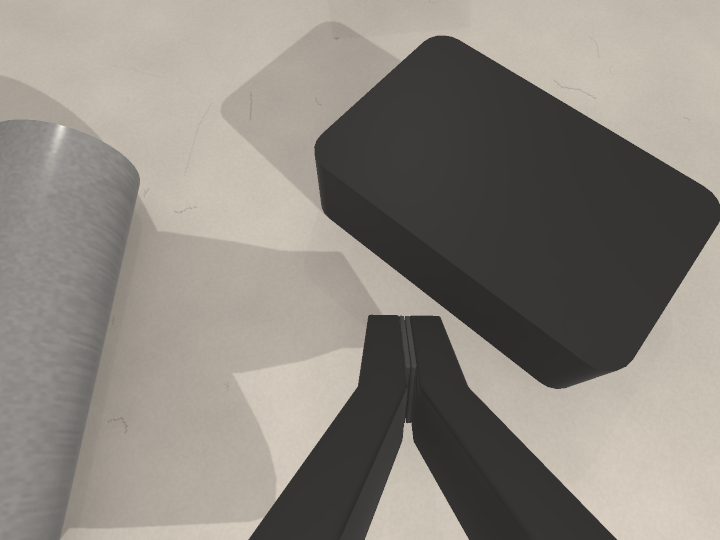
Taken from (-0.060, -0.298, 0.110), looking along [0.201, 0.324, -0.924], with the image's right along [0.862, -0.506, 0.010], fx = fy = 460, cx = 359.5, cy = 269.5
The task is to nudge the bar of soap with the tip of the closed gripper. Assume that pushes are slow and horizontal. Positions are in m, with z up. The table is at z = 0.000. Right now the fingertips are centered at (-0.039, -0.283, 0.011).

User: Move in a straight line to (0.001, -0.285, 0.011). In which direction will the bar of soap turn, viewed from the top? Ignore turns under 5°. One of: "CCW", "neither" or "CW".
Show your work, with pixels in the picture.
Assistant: The push goes from (402, 343) to (548, 266).
In the picture, it goes mostly right.
The center of mass is at (497, 203).
The push's line passes below the center of mass.
Pushing right, below the center of mass, turns it counterclockwise.
Answer: CCW
